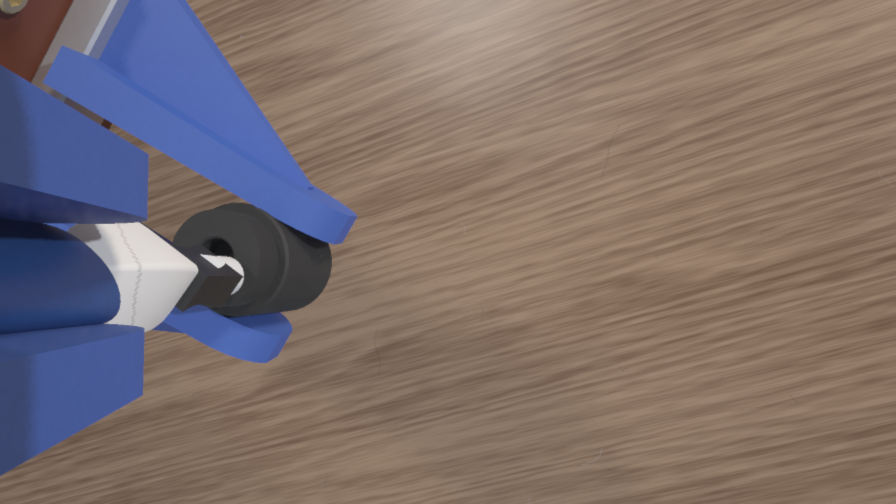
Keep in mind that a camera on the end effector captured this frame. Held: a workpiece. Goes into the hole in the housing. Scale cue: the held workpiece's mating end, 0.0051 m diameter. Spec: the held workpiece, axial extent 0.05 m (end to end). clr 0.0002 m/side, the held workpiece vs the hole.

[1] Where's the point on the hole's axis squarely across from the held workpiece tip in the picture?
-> (206, 257)
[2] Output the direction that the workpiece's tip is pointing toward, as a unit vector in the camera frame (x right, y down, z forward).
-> [0.12, 0.03, 0.99]
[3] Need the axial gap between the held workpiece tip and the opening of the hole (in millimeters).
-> 1.9
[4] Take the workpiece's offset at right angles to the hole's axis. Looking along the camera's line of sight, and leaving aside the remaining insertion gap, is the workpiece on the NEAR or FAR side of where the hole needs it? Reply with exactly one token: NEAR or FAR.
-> NEAR
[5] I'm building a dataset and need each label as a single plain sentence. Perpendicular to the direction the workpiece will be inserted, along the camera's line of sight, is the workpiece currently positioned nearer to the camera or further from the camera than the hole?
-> It is positioned nearer to the camera.
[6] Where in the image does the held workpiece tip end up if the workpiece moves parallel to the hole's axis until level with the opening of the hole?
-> (232, 276)
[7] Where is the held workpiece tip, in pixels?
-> (225, 276)
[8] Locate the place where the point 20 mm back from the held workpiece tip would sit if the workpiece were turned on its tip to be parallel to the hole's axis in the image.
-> (132, 275)
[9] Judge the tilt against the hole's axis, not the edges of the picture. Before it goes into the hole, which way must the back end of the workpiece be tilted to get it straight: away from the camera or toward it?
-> The back end must be tilted 4.2° away from the camera.
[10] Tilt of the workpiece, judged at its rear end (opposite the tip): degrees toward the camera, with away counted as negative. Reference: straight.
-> 4.2°
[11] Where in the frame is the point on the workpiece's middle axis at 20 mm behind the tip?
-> (145, 274)
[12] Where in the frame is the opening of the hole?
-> (214, 258)
